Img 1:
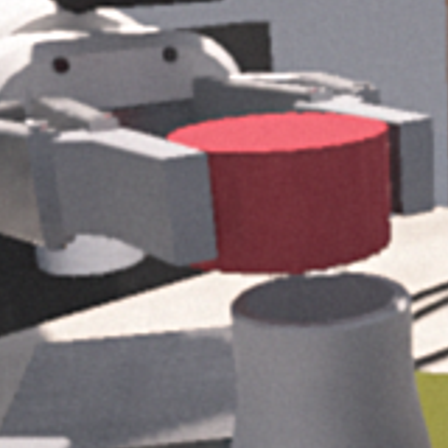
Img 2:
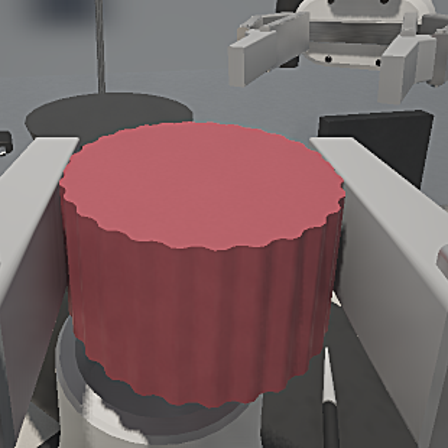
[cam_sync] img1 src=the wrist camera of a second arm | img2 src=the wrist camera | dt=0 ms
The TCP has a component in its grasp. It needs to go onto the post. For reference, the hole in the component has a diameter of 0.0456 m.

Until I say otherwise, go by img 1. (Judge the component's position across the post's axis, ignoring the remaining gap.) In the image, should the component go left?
No
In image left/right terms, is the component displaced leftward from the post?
Yes
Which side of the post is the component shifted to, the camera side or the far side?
The camera side, 1.5 mm.
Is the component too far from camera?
No
